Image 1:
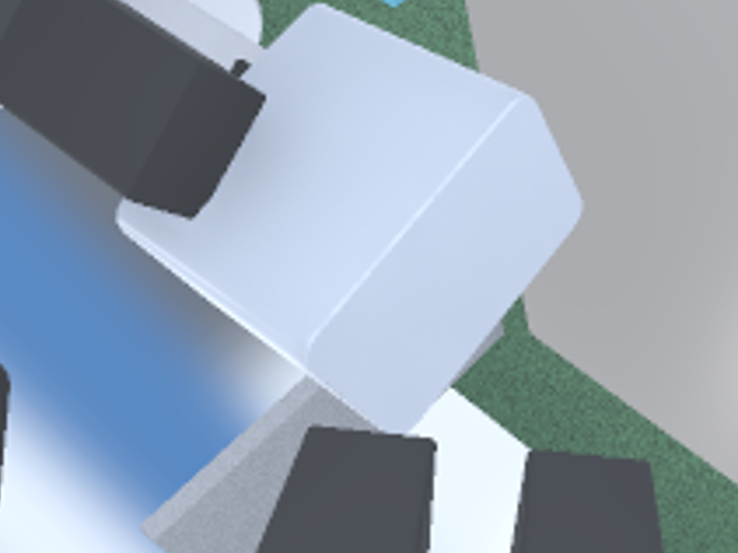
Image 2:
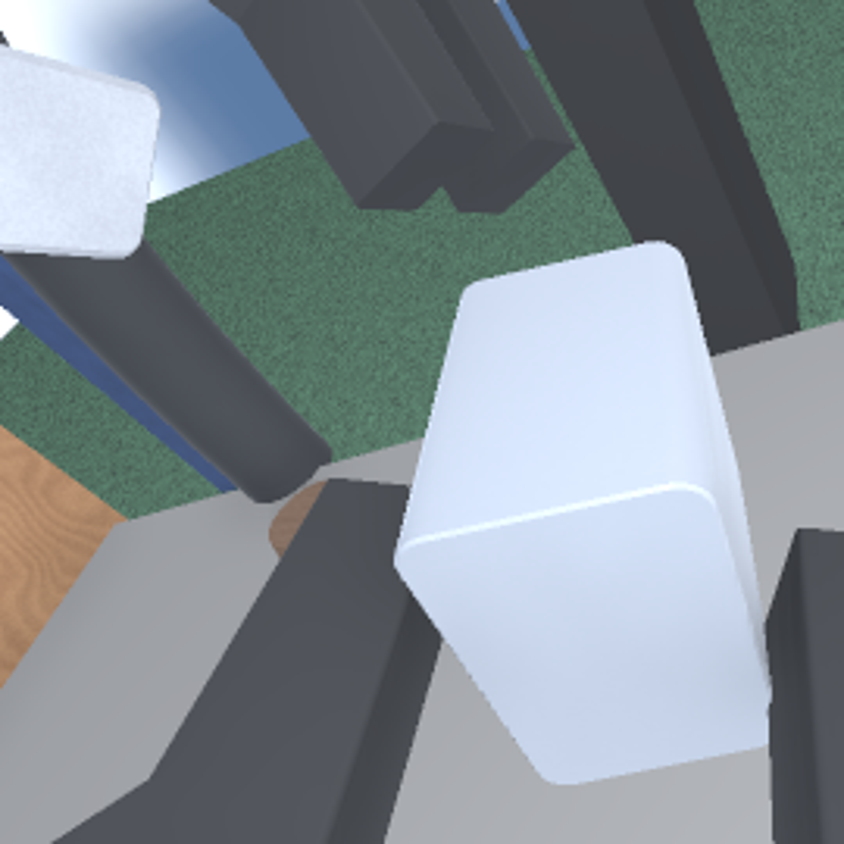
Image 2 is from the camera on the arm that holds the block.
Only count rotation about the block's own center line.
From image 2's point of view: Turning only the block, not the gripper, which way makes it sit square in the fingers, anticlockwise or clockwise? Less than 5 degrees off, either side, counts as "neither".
Clockwise
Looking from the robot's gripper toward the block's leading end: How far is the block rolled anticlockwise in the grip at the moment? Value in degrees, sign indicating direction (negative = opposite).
20
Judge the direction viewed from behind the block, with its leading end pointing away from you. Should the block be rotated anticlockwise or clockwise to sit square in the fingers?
Clockwise
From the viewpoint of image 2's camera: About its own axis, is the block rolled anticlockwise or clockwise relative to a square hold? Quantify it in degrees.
Anticlockwise, 20 degrees
